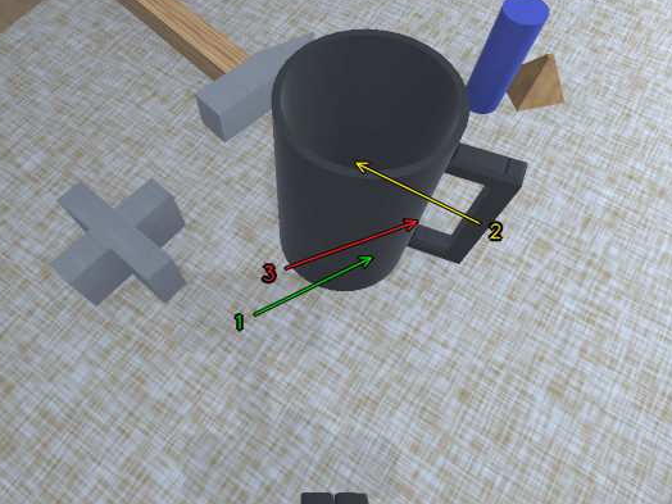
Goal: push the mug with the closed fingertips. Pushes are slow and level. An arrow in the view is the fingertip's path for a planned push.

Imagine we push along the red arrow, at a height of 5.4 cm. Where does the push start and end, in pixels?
From [286, 268] to [415, 221]

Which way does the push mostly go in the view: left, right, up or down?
right

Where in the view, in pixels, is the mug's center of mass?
[363, 193]

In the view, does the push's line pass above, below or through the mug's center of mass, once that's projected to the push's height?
Below it

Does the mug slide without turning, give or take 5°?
No
